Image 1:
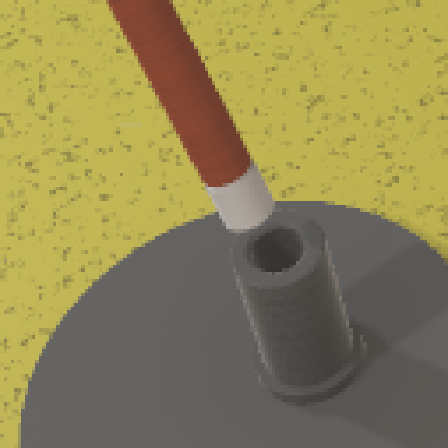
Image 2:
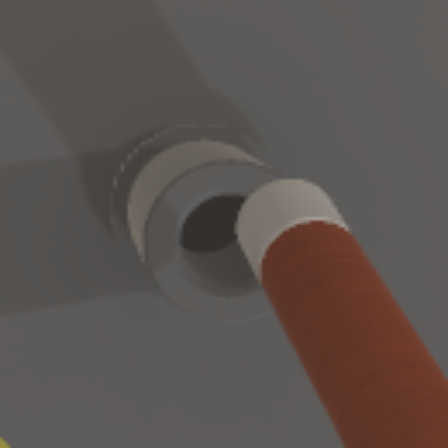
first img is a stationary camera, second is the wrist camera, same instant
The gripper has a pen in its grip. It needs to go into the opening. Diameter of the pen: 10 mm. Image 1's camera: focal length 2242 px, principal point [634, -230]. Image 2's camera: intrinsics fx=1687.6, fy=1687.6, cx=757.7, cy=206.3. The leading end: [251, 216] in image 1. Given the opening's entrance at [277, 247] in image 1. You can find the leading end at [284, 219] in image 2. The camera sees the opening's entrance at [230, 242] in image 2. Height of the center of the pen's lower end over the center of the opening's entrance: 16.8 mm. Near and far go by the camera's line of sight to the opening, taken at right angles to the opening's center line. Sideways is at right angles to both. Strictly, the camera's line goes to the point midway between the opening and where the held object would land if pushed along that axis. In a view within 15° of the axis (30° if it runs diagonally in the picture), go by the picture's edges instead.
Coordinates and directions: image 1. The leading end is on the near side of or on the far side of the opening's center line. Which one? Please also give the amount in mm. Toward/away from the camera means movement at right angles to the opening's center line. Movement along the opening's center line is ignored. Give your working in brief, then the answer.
Leading end at [251, 216], opening at [277, 247]
Gap along the axis ≈ 16.8 mm
Pushed straight in, it lands at [268, 270]
Its miss has a component of 19.5 px to the near side
Scale that way ≈ 4.08 px/mm
Offset = 19.5 / 4.08 = 4.8 mm
=> 4.8 mm to the near side

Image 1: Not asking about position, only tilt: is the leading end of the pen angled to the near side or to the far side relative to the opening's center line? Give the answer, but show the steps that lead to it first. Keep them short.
If it were straight, the pen would be seen about 40° from end-on
It's seen about 57° from end-on
Its tail end leans 57 - 40 = 17° to the far side, so its leading end points to the near side
=> near side

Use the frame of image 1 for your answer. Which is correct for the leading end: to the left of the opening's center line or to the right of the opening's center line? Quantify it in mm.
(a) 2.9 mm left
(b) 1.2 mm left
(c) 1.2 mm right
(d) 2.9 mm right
a

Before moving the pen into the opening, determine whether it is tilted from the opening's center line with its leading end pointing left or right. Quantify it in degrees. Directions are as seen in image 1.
9 degrees right
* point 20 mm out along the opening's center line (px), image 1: [257, 182]
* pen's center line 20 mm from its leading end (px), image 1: [209, 135]
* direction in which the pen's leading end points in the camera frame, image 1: [0.31, 0.84, 0.45]
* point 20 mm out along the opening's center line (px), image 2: [251, 265]
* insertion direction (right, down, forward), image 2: [-0.39, -0.10, 0.92]
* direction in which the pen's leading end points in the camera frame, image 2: [-0.46, -0.39, 0.80]
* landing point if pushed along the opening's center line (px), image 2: [264, 203]
